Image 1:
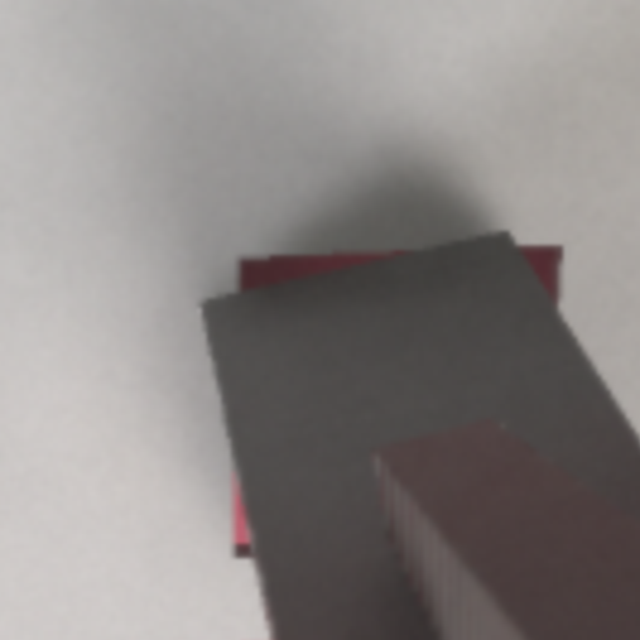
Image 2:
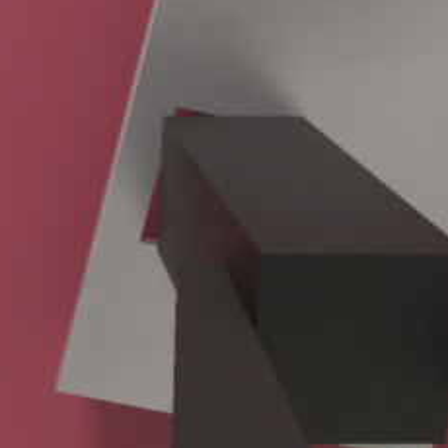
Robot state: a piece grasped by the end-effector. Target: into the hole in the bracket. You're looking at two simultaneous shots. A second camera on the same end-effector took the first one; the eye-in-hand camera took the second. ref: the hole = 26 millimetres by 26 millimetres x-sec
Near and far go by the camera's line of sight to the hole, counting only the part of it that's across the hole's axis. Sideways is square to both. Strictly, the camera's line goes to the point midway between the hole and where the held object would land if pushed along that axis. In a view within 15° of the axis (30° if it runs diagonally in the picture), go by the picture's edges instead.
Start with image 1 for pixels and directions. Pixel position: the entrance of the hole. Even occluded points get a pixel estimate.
(393, 405)
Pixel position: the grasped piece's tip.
(378, 409)
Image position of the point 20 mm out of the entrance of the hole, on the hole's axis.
(436, 483)
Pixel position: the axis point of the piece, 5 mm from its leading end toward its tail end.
(386, 428)
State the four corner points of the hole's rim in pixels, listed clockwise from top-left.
(238, 257), (562, 244), (543, 548), (232, 558)
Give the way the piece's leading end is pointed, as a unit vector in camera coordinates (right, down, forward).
[0.08, -0.41, 0.91]
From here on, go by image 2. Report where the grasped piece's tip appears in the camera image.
(228, 184)
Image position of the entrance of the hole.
(226, 189)
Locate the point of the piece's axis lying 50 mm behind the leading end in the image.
(291, 267)
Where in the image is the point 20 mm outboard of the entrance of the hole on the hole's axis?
(246, 223)
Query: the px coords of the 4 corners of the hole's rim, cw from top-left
(175, 106), (315, 136), (273, 269), (139, 242)
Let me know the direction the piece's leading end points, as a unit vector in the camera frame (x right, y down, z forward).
[-0.01, -0.33, 0.94]
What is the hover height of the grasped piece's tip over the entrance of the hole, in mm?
0.7 mm
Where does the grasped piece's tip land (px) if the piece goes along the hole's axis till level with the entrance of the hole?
(227, 182)
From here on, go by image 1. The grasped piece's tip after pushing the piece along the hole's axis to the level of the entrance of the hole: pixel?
(377, 407)
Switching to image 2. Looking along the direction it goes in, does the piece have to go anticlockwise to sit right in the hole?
No
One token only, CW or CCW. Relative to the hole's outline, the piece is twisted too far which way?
CCW
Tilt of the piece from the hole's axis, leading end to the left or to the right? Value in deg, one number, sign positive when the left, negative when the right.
+1.6
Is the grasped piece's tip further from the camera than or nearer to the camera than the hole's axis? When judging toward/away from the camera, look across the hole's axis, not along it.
nearer
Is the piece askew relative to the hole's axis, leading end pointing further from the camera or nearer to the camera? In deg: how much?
further, 1.7°
